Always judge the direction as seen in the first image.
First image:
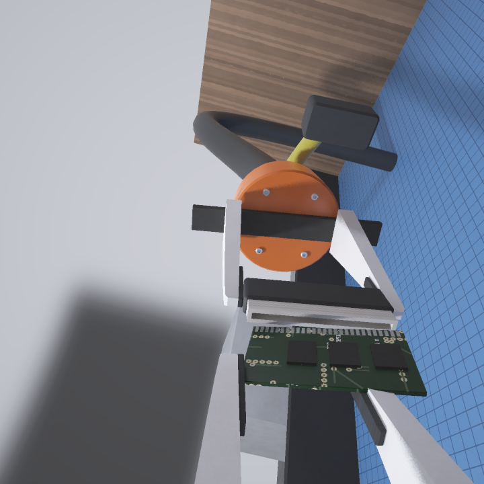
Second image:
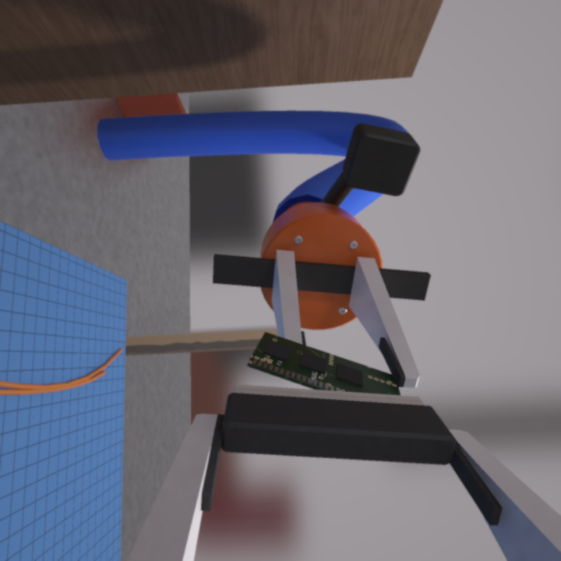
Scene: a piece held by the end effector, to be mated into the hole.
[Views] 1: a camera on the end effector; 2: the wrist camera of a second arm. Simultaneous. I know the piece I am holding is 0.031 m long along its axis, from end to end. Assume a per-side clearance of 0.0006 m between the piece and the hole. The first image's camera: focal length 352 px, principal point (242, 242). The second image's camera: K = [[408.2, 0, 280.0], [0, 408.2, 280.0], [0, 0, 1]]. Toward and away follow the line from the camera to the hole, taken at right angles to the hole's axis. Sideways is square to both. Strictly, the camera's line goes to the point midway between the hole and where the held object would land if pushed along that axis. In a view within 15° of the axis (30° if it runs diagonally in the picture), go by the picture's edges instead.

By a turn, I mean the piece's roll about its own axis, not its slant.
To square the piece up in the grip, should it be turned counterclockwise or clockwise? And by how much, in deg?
clockwise, 11°
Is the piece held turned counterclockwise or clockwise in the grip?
counterclockwise
